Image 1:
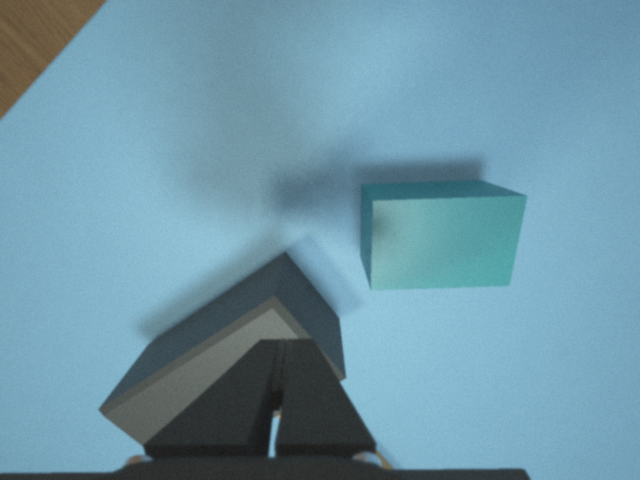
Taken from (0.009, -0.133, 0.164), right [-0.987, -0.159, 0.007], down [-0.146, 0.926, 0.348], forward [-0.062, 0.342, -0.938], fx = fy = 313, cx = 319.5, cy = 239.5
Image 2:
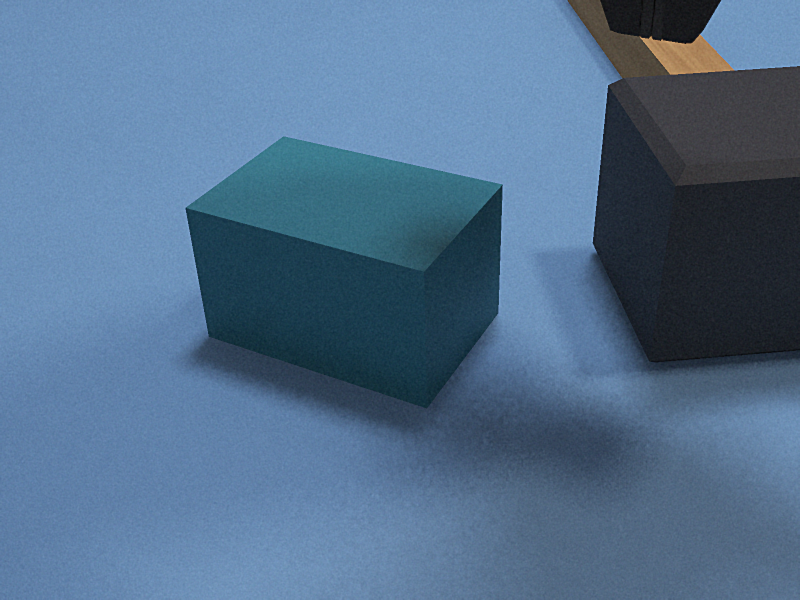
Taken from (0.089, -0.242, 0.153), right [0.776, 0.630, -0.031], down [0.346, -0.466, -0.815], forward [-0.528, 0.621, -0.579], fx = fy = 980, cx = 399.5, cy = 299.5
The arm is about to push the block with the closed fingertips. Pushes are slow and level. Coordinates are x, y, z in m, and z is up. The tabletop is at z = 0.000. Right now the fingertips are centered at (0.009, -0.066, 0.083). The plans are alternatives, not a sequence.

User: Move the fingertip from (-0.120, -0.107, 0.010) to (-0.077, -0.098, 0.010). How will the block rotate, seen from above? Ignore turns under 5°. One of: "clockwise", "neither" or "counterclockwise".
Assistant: neither

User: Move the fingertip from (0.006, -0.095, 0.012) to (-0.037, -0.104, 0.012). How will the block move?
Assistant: It slides, and turns clockwise by about 10° (seen from above).

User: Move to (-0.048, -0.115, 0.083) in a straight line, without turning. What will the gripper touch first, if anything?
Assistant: Nothing
